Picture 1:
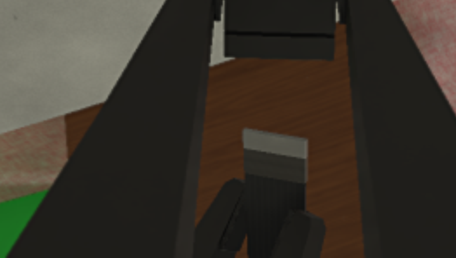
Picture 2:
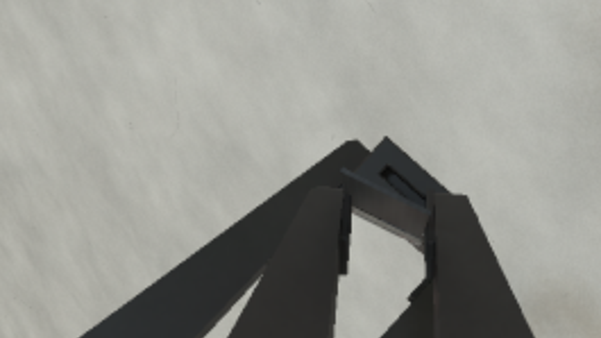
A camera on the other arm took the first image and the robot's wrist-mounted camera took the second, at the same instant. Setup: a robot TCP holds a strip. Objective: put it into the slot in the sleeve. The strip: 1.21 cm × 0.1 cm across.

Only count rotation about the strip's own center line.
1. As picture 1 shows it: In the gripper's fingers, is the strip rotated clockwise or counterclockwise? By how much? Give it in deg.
24° counterclockwise

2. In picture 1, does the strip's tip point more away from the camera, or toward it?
Toward

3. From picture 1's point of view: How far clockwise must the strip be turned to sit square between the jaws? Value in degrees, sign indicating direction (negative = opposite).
24

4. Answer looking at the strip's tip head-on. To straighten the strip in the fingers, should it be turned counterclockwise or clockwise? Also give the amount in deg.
24° clockwise

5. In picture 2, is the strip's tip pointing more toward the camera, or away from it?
Away

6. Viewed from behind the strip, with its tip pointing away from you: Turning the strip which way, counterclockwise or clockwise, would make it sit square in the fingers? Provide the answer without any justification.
Counterclockwise
